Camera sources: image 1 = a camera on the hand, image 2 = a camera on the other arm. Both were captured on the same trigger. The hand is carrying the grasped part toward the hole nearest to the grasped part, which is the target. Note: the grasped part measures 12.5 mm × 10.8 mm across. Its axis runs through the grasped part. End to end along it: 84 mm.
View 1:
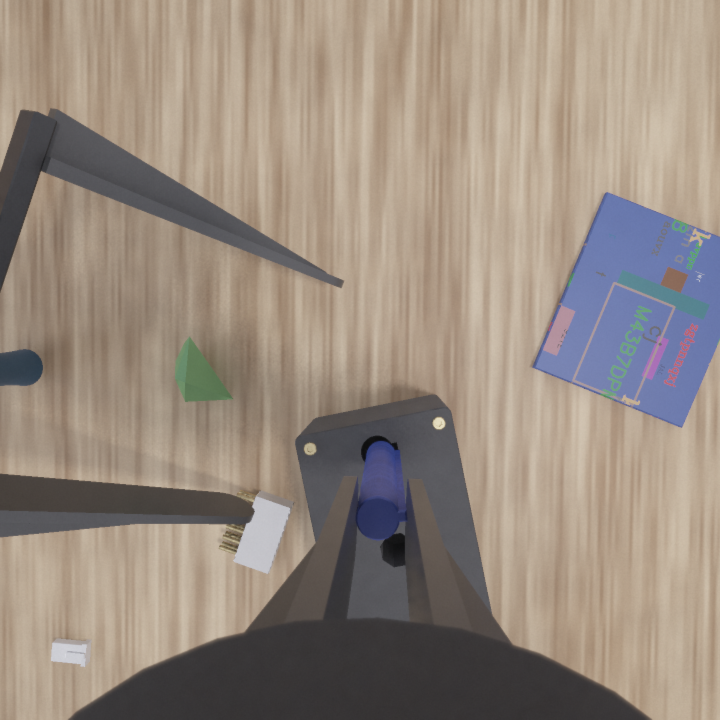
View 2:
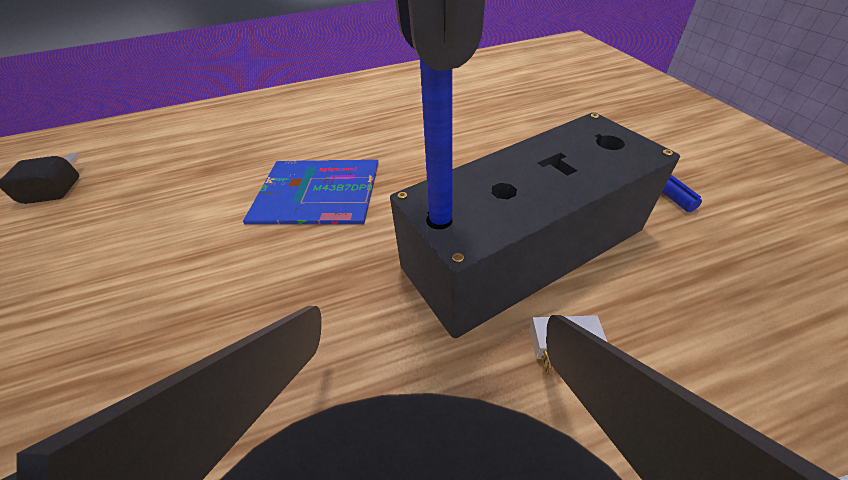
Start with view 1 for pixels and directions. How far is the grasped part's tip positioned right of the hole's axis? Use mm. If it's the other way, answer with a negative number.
1

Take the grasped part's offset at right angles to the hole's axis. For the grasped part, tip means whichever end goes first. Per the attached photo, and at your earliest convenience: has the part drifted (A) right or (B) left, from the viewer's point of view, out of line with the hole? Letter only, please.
A

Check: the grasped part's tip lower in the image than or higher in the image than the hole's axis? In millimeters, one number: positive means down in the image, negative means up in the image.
1

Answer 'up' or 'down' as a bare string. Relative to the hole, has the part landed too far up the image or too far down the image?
down

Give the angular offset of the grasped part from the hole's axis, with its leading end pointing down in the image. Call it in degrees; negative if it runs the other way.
0

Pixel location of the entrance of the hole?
(377,451)

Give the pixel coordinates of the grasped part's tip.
(381,455)

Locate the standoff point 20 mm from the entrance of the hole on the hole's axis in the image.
(376,462)

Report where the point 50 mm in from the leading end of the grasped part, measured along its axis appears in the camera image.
(379,486)

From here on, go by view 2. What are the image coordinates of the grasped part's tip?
(440,217)

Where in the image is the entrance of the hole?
(439,220)

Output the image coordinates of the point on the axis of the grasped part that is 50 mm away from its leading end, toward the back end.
(437,118)

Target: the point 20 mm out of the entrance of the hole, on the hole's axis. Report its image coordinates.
(438,185)

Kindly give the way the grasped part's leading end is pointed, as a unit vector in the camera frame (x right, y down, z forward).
[0.05, 0.69, 0.72]

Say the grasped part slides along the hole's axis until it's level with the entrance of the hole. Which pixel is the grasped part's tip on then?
(440,217)

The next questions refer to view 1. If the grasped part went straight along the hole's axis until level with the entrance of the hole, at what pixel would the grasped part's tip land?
(381,455)
